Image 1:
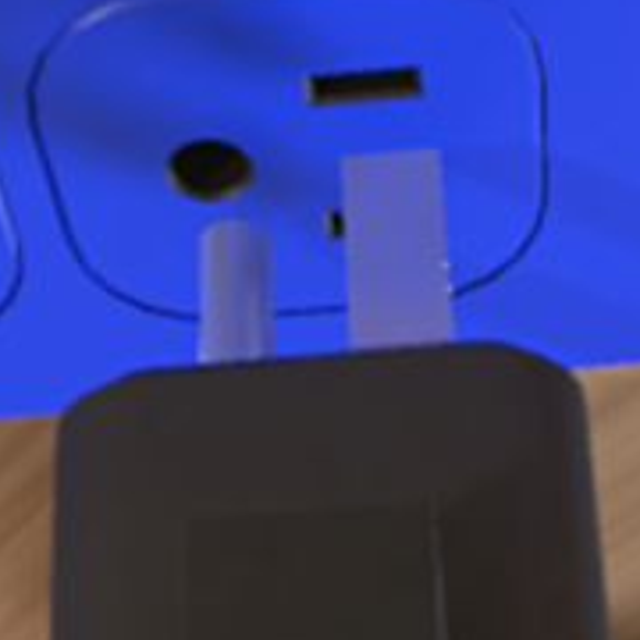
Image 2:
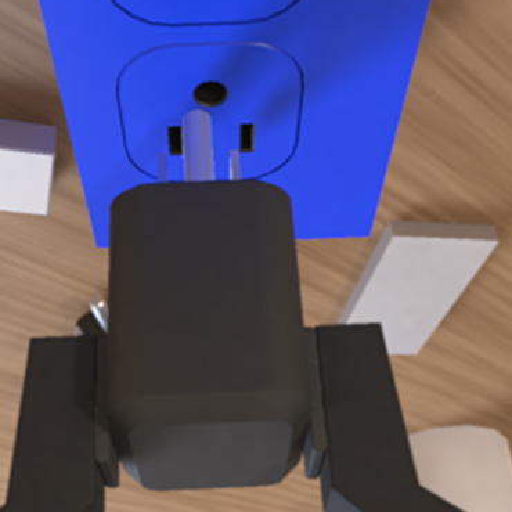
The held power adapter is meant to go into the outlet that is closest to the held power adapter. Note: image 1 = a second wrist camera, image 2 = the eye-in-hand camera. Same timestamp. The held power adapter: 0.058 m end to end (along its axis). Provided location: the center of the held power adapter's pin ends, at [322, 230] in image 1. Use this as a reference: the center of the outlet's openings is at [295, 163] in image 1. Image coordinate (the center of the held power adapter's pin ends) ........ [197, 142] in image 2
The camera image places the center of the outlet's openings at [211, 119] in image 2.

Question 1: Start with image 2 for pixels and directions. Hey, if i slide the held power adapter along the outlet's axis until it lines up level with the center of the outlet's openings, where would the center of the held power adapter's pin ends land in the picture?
[197, 125]
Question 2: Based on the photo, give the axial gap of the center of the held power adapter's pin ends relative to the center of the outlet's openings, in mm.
3.8 mm
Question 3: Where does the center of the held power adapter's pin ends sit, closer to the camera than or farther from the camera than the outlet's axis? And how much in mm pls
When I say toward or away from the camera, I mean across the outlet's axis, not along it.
Farther, 1.4 mm
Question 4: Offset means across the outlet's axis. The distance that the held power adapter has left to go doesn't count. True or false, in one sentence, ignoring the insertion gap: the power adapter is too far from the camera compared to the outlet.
True, it is too far from the camera.
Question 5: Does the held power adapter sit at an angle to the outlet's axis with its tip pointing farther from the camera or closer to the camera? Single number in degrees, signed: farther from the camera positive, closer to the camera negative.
0
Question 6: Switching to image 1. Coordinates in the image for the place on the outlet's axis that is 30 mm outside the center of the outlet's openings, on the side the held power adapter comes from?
[309, 536]
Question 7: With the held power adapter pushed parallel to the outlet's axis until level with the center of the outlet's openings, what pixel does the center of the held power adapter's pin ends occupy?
[320, 187]
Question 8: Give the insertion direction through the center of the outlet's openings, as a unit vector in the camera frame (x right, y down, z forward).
[-0.05, -0.89, 0.44]
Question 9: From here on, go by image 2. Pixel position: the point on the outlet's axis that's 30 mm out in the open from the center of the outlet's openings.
[218, 264]
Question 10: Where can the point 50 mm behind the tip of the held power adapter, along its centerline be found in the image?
[209, 406]
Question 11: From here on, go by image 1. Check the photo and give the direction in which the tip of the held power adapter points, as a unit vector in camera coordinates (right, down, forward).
[-0.05, -0.89, 0.44]
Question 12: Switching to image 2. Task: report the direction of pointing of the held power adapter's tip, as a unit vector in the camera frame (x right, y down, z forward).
[-0.05, -0.89, 0.44]
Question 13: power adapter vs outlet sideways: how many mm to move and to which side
2.5 mm, right
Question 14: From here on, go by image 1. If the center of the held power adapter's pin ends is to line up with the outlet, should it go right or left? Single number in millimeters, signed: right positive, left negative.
-1.6
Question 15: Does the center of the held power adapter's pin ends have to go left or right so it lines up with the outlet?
Left
